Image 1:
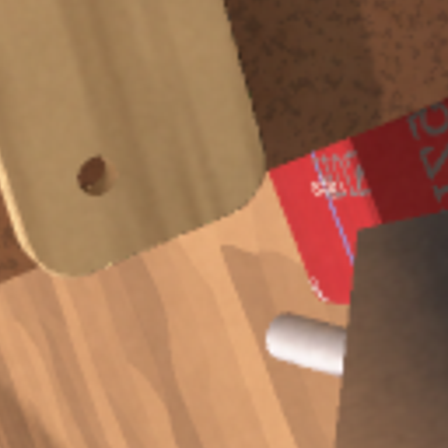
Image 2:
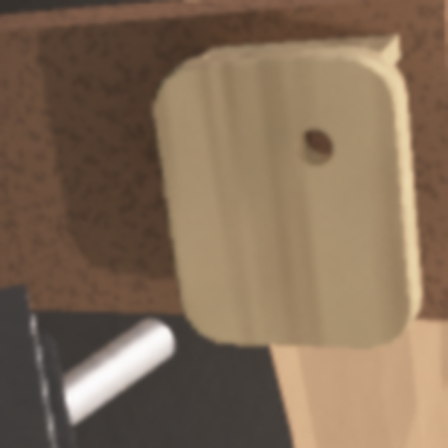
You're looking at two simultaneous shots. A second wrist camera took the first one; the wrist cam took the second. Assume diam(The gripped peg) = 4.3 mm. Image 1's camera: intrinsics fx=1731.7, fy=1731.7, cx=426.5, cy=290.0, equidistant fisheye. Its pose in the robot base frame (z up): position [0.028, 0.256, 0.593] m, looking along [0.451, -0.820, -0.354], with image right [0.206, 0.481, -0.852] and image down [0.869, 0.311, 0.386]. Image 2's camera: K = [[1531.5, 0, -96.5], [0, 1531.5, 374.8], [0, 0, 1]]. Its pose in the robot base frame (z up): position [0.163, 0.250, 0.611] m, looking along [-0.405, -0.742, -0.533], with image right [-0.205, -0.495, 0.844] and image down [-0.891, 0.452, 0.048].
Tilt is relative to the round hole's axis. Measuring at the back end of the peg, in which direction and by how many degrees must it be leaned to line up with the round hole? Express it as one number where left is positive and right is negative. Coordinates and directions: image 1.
+16°
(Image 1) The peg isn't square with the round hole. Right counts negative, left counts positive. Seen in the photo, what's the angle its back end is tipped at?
-16°
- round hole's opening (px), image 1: (97, 176)
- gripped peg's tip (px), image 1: (285, 335)
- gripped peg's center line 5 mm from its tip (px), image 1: (321, 345)
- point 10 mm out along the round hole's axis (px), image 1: (124, 198)
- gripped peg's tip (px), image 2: (155, 338)
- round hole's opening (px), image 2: (314, 147)
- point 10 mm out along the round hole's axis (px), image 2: (290, 175)
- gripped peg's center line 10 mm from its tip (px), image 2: (91, 383)
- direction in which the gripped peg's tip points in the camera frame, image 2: [0.71, -0.45, 0.55]
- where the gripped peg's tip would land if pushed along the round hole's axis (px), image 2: (320, 147)
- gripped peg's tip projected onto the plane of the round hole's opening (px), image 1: (91, 178)
